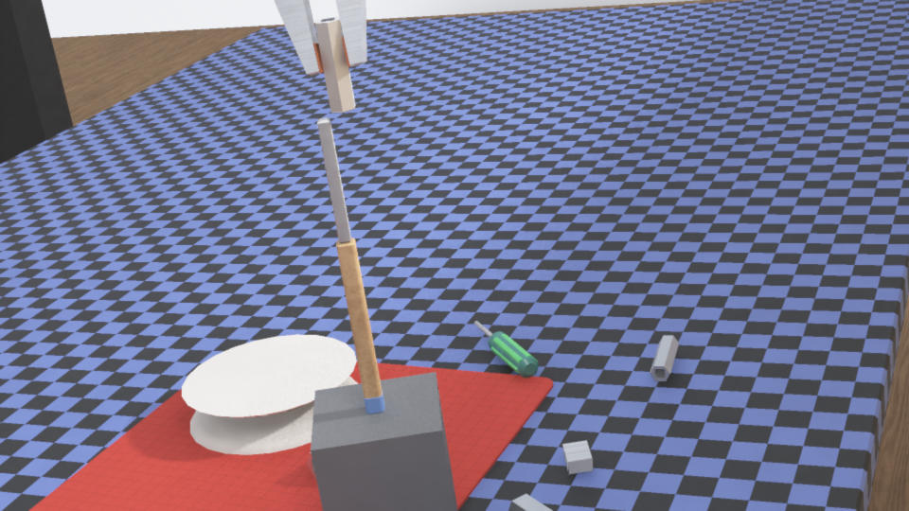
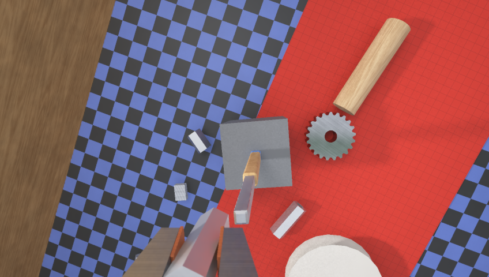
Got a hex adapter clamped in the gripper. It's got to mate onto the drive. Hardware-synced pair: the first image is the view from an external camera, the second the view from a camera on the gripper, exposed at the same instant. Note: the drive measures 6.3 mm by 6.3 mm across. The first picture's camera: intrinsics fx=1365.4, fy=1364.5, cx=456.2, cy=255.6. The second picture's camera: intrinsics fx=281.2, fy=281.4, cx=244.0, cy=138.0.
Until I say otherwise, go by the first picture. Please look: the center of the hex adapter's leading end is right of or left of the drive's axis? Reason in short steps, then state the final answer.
Leading end at x=343, y=108, drive at x=323, y=119
Gap along the axis ≈ 3.6 mm
Pushed straight on, it lands at x=344, y=116
Its miss has a component of 21.5 px right
Scale that way ≈ 2.02 px/mm
Offset = 21.5 / 2.02 = 10.6 mm
So: Right

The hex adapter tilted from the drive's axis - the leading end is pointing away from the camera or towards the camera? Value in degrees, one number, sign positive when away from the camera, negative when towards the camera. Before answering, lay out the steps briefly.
If it were straight, the hex adapter would be seen about 75° from end-on
It's seen about 75° from end-on
Its rear end leans 75 - 75 = 0°
So: 0
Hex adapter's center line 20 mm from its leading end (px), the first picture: x=336, y=69
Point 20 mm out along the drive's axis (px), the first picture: x=316, y=80
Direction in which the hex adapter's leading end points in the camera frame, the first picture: [0.14, 0.92, 0.37]
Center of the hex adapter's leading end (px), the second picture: x=215, y=222
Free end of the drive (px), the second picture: x=240, y=218
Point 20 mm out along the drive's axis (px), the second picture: x=235, y=239
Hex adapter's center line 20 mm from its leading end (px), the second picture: x=205, y=245
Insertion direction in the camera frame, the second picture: [0.08, -0.11, 0.99]
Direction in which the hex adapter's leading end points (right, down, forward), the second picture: [0.08, -0.11, 0.99]
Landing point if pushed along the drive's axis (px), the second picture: x=216, y=219
